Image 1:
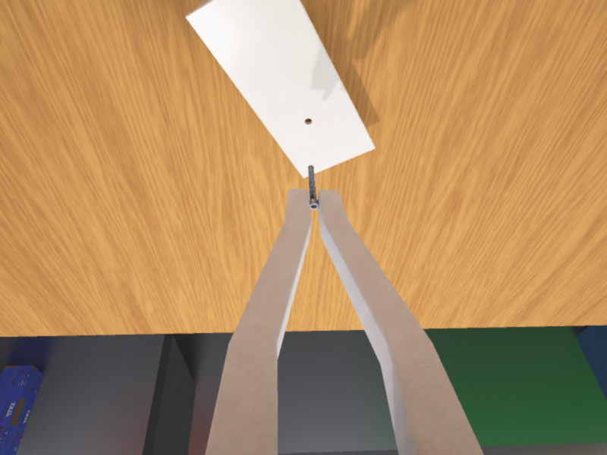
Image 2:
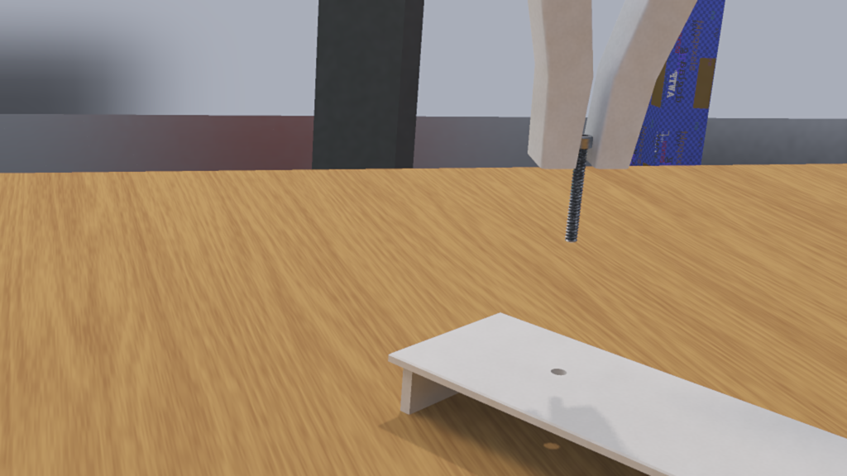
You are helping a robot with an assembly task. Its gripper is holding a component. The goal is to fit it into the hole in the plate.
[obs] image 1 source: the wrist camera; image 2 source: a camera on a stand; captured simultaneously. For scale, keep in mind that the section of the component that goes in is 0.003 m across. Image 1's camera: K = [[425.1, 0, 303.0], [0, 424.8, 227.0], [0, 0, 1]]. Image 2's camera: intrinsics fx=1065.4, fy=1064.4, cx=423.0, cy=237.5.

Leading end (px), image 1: (310, 167)
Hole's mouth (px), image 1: (308, 121)
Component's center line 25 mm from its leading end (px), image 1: (313, 206)
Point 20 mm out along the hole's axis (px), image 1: (310, 146)
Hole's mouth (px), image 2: (558, 371)
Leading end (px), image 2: (570, 240)
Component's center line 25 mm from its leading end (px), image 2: (583, 135)
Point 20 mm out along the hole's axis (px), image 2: (567, 293)
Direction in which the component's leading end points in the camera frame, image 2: [-0.07, 0.95, 0.29]
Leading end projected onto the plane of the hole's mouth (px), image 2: (556, 368)
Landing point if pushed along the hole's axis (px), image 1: (307, 124)
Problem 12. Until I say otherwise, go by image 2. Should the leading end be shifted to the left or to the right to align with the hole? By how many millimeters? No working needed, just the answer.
Right, 1 mm
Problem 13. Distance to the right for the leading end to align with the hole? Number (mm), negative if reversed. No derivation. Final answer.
1
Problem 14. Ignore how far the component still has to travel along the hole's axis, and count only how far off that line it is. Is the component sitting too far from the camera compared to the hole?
Yes
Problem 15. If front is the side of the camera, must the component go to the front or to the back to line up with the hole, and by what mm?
To the front, 2 mm.
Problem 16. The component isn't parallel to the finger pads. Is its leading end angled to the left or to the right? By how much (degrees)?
0°
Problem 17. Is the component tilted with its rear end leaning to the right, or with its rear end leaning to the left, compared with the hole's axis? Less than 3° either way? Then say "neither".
neither
